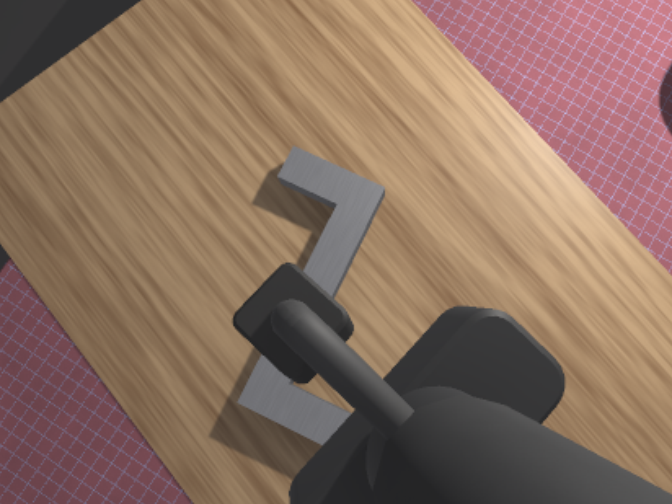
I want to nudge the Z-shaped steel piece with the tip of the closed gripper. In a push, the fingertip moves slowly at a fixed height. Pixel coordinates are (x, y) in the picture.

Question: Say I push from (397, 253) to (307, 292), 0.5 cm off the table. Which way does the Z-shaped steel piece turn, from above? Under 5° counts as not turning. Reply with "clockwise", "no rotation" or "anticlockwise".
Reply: anticlockwise
